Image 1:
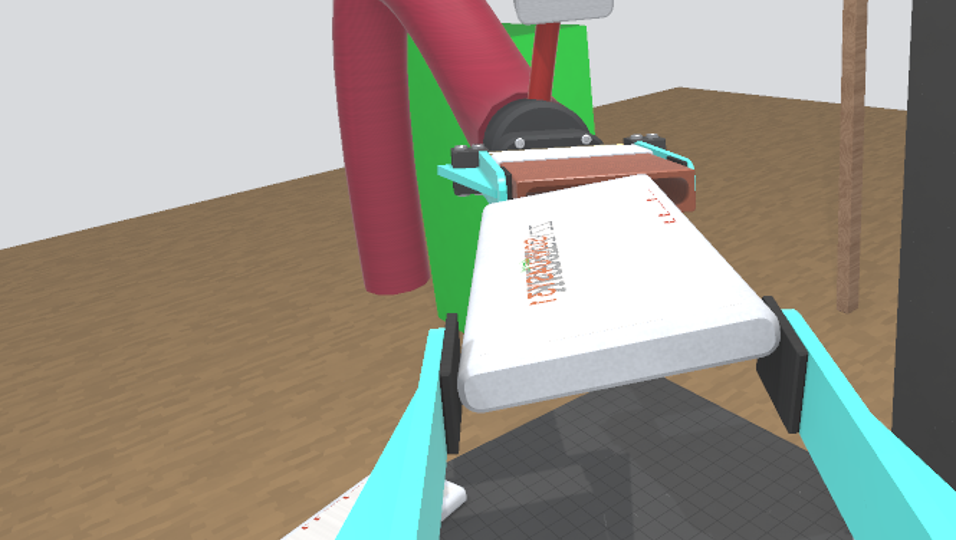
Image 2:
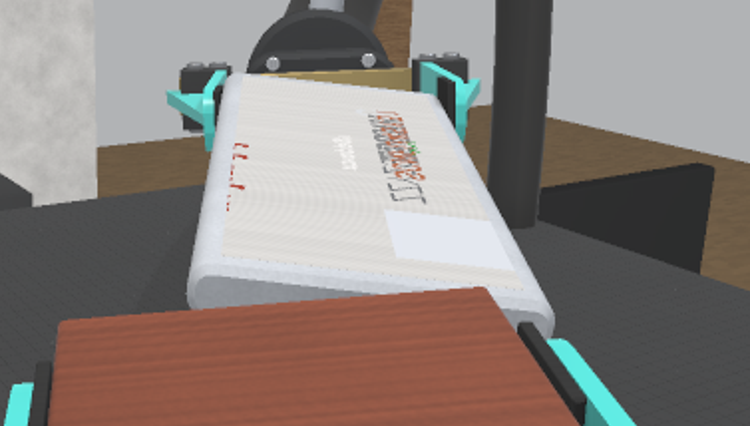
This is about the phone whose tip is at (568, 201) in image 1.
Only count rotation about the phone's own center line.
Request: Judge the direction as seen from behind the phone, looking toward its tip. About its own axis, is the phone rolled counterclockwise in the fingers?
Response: yes
